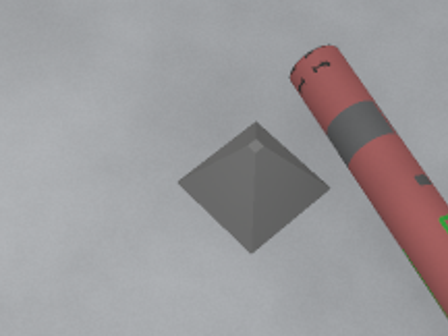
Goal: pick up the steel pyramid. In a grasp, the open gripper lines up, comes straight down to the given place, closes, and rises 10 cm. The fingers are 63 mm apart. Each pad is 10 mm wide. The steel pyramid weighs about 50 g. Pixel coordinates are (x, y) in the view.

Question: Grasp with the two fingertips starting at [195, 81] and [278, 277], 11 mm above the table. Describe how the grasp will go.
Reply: It slips out of the fingers as they lift.
